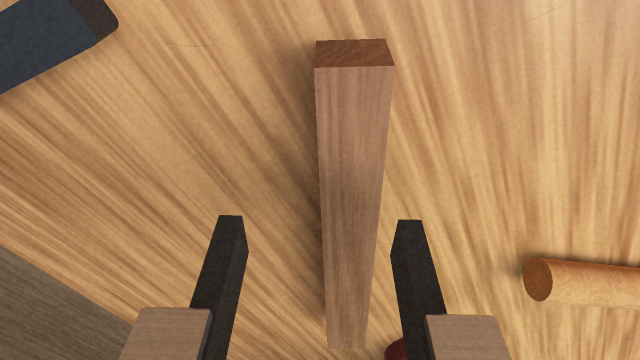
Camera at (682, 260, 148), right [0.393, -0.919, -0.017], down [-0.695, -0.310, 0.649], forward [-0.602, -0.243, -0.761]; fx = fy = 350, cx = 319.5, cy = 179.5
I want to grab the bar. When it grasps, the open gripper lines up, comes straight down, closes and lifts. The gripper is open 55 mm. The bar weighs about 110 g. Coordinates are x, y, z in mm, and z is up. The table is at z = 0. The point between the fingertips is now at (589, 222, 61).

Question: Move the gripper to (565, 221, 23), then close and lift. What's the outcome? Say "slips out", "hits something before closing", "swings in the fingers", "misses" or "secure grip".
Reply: hits something before closing
